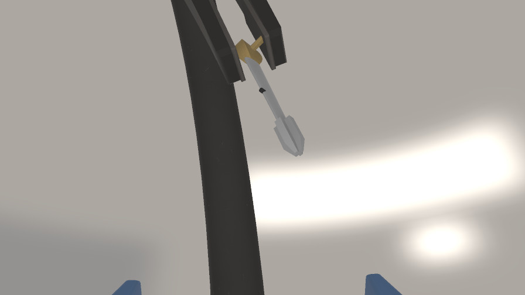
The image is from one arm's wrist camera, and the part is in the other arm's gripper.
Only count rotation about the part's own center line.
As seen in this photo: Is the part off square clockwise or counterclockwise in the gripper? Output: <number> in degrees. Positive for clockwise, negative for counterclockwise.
-29.8
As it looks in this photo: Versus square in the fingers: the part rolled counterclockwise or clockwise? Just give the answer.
counterclockwise
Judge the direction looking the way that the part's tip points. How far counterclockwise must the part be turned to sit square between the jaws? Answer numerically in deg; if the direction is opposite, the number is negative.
29.8
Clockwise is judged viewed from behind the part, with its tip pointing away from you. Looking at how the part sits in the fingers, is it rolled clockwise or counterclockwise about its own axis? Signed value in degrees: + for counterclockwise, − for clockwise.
-29.8
